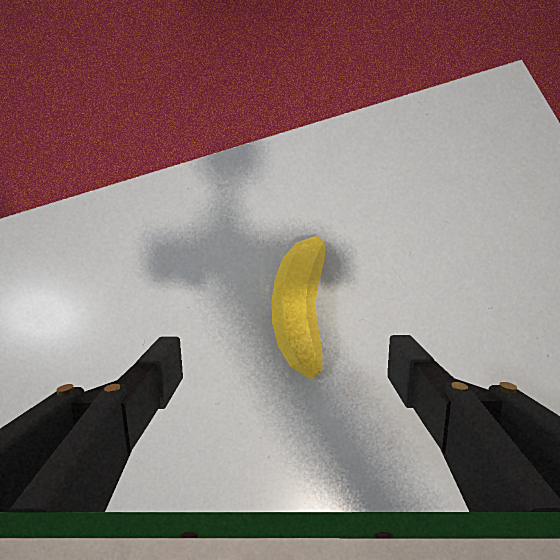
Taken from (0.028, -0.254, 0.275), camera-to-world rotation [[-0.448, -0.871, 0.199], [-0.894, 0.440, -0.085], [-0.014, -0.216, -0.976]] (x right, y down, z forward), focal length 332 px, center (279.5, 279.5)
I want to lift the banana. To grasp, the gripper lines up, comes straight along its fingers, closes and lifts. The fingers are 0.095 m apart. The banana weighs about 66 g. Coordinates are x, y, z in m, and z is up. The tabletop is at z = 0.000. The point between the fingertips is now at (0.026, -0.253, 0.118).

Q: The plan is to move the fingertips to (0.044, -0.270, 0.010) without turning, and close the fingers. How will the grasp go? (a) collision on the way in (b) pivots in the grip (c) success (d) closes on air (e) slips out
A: c

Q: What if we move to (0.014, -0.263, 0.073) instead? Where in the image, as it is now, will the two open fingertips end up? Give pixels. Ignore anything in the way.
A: (227, 369) and (389, 368)

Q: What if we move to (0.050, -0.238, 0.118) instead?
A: (131, 327) and (332, 326)
